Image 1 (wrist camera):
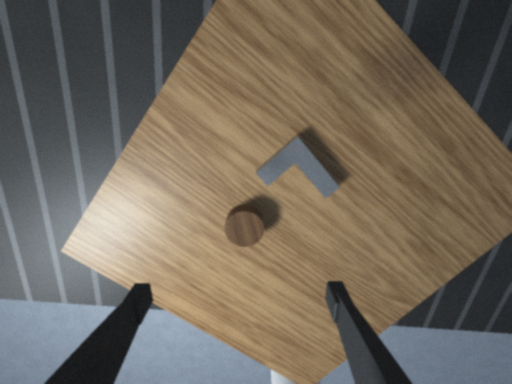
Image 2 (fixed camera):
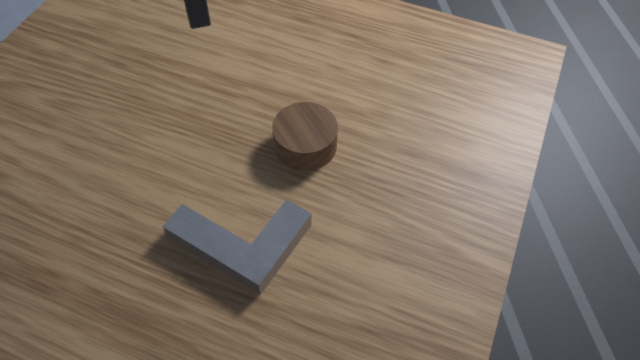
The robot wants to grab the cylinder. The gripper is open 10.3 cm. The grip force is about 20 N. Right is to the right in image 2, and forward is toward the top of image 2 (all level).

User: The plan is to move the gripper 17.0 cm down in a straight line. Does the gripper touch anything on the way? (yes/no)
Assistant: yes
